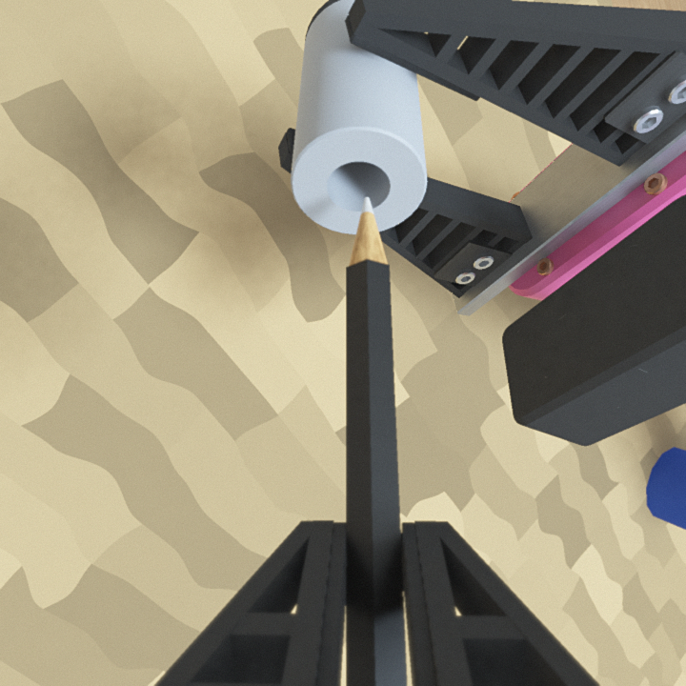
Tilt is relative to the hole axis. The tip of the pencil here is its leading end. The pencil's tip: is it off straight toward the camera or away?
Toward, by 7°.
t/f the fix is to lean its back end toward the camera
true
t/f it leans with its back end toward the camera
false
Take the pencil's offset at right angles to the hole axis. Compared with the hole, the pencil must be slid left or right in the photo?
Left
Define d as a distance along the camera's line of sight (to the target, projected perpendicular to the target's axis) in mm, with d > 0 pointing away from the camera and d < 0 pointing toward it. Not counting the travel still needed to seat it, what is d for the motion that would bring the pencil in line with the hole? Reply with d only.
3
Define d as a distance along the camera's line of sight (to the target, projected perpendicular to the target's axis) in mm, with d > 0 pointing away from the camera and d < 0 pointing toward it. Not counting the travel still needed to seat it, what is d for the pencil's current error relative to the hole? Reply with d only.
-3
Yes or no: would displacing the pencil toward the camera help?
No
